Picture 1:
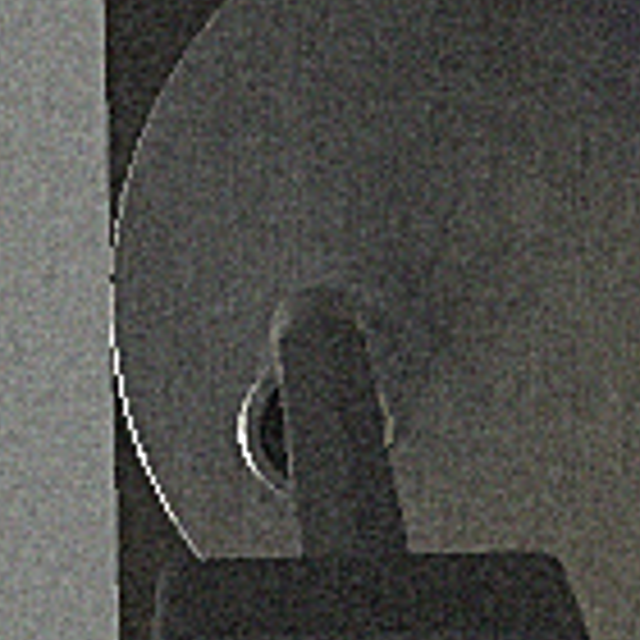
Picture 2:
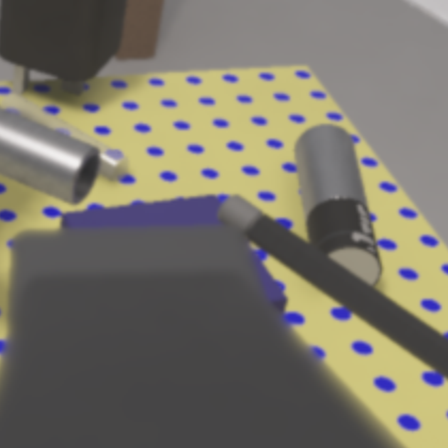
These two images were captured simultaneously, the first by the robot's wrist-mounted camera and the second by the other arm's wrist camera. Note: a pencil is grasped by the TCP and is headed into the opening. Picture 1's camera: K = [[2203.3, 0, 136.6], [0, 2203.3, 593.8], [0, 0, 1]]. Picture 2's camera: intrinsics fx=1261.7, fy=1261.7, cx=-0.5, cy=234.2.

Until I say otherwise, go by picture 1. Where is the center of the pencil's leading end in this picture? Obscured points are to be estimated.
[316, 326]
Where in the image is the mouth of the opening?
[314, 430]
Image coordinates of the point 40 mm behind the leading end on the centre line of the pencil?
[343, 502]
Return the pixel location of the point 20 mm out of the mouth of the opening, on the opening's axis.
[295, 468]
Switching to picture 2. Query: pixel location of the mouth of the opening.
[86, 177]
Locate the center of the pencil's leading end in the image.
[225, 205]
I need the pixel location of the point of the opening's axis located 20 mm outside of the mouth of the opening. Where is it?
[162, 208]
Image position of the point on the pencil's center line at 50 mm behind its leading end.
[406, 330]
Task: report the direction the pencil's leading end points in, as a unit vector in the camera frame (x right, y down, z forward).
[-0.72, -0.56, 0.42]
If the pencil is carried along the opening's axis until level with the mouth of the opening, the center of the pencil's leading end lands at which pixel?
[113, 160]
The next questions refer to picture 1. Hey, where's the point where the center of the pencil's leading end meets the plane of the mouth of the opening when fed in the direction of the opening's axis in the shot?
[343, 287]
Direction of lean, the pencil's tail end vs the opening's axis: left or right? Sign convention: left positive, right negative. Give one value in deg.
-8
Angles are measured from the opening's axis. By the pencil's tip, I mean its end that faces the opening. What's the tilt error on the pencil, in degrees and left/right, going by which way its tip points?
8° left
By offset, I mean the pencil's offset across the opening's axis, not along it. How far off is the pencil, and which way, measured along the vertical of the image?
14.1 mm toward the top
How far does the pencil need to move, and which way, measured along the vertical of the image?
14.1 mm toward the bottom
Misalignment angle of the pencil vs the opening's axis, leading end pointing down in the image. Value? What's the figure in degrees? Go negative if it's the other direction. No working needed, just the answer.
-10
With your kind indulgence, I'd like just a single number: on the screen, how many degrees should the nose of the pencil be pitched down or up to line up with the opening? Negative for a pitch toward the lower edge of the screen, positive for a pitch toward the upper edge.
-10°
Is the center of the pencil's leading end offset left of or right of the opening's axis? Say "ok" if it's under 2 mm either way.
Right
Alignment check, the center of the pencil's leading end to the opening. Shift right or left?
Left
